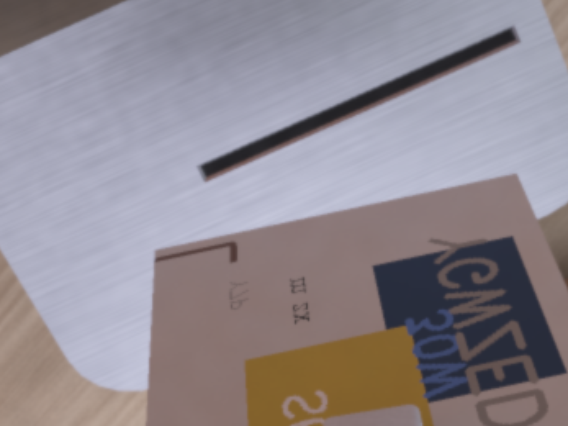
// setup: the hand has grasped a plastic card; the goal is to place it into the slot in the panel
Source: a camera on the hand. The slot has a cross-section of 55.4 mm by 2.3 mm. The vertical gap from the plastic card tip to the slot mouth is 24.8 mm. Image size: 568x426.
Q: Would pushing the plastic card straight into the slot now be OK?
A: No. Swing the plastic card's back end 3° right, pivoting on its leading end. Twist it 12° counterclockwise, as seen from its back end. Shift the plastic card 8.6 mm right and 3.6 mm toward the camera. Then slide it straight in.

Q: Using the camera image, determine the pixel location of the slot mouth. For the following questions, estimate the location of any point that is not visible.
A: (358, 104)

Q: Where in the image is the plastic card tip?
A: (336, 213)

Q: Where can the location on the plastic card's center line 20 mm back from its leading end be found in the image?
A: (350, 292)

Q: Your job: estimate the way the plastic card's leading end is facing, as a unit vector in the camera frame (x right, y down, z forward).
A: [-0.09, -0.39, 0.91]

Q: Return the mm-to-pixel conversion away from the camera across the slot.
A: 5.6

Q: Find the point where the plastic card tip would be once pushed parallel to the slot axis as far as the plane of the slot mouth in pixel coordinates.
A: (315, 140)
